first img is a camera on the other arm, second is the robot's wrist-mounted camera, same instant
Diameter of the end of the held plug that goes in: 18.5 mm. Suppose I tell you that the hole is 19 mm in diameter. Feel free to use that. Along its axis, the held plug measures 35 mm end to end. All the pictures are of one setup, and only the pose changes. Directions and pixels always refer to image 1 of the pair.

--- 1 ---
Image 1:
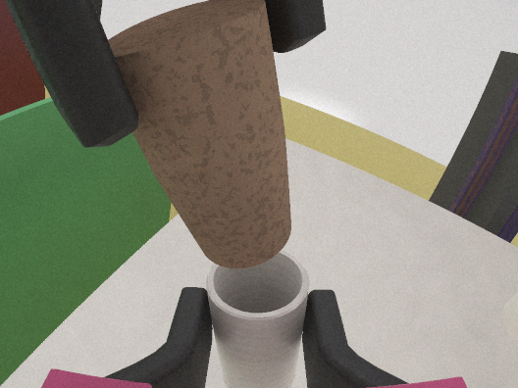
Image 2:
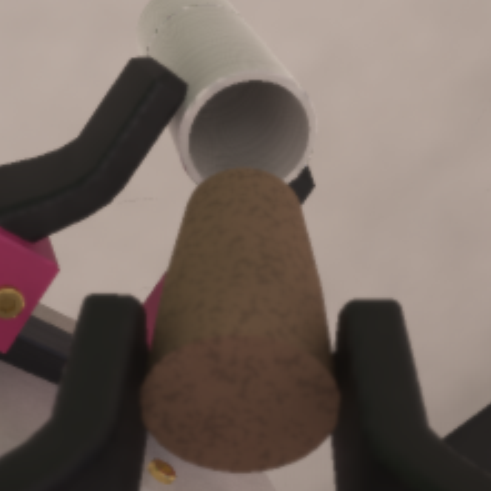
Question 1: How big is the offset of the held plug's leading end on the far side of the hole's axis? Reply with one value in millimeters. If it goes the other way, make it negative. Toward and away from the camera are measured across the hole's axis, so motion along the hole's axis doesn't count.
-5.7
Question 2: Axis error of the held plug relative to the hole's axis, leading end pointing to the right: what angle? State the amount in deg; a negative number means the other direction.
10.8
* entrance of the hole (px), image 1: (257, 278)
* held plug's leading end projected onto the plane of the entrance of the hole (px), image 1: (247, 298)

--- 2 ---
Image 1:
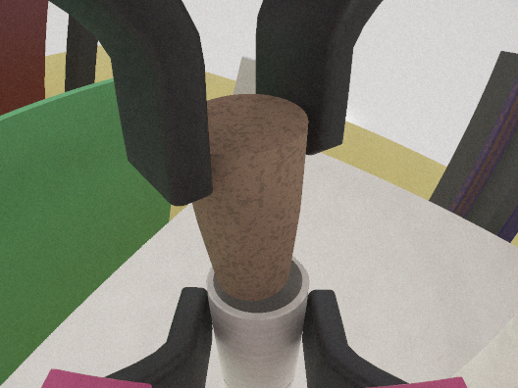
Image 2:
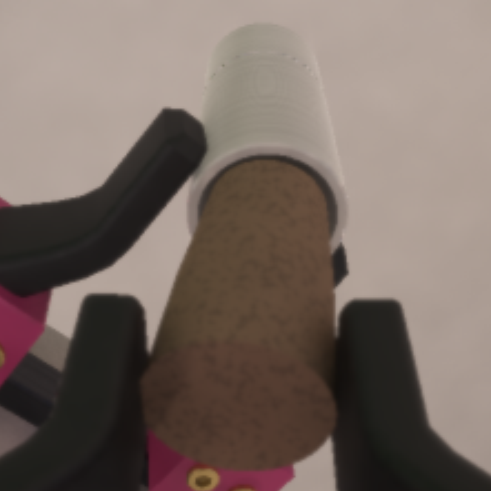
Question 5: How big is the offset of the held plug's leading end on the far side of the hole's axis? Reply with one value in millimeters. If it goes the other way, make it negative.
1.3
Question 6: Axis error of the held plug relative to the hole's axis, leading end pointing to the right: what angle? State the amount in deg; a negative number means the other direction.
1.9
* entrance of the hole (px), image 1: (257, 278)
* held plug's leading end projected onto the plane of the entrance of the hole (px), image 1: (252, 273)

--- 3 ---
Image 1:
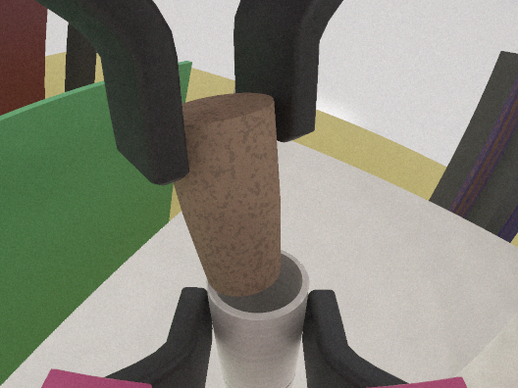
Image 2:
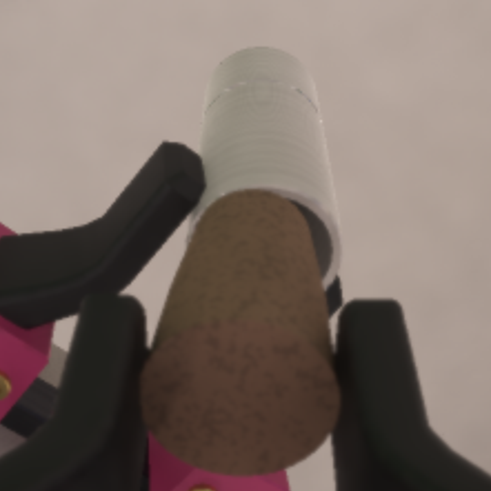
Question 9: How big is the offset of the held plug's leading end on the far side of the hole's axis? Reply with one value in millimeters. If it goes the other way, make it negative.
1.2
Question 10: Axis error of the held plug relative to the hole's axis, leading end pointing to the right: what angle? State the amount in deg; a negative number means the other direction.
6.1
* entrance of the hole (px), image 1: (257, 278)
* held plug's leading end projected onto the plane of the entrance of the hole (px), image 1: (243, 274)

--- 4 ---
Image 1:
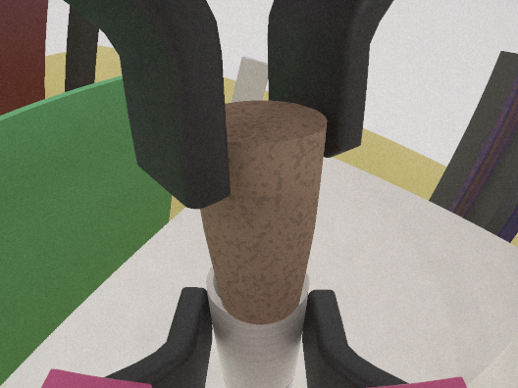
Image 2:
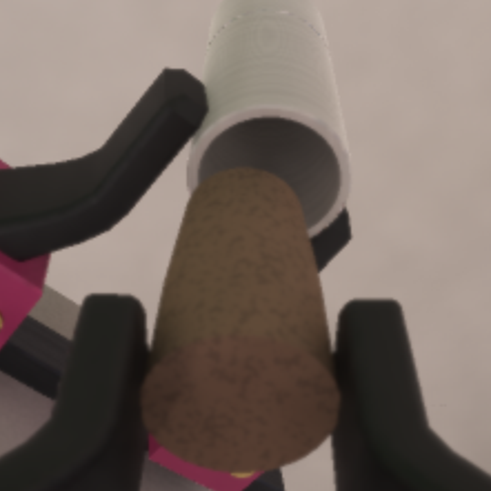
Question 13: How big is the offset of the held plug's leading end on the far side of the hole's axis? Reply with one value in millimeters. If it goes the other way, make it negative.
-5.9
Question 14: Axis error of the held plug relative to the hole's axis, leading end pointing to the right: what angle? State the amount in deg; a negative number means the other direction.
0.7
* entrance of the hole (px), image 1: (257, 278)
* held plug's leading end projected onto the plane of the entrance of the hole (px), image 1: (260, 299)
